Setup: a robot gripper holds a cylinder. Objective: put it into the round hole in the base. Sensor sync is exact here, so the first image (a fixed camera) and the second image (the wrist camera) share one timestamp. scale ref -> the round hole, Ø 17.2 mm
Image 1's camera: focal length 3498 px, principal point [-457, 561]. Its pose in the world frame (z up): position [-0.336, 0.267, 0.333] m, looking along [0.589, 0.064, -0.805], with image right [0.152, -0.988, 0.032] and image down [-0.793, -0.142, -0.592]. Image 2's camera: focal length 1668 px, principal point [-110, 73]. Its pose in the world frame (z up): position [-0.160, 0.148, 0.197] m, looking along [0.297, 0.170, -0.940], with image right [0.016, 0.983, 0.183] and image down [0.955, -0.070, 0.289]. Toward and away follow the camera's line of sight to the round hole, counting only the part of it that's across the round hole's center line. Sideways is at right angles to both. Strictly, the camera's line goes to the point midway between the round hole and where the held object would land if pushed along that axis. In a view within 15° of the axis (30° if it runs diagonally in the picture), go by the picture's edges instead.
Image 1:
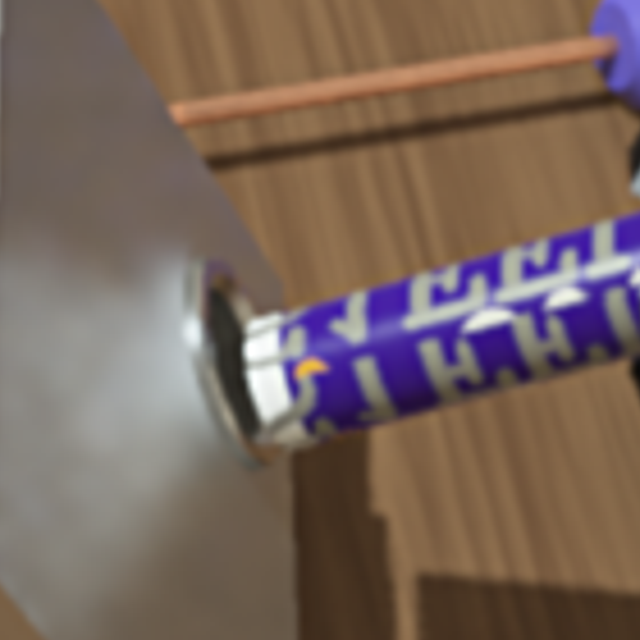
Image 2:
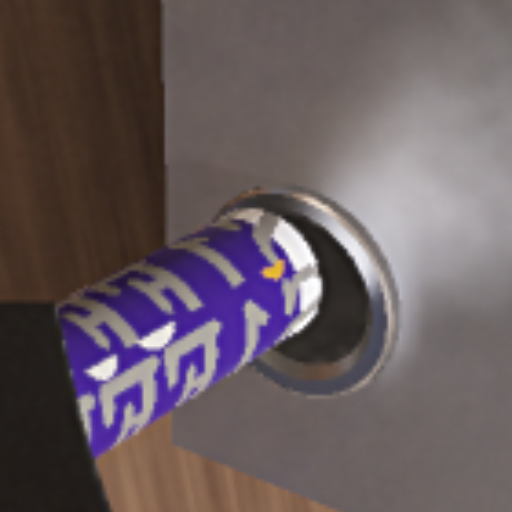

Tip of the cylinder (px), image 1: [272, 385]
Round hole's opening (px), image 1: [243, 359]
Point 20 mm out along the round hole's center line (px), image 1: [419, 307]
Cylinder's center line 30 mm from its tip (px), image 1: [543, 310]
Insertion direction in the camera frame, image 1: [-0.84, 0.25, 0.47]
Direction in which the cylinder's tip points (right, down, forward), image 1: [-0.85, 0.24, 0.48]
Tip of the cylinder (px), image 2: [262, 271]
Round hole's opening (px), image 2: [290, 294]
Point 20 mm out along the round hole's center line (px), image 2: [180, 364]
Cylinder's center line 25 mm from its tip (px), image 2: [116, 355]
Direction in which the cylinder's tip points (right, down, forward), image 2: [0.72, -0.25, 0.65]
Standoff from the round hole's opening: 2.4 mm
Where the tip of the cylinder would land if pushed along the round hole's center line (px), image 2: [274, 264]
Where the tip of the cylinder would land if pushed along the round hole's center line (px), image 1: [251, 391]
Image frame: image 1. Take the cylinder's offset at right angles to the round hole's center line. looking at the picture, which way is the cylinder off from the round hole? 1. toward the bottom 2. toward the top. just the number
1
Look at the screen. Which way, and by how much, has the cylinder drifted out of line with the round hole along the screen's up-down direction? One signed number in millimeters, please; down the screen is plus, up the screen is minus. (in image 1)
+3.6 mm
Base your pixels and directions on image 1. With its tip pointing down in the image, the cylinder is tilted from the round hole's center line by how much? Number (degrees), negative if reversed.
-1
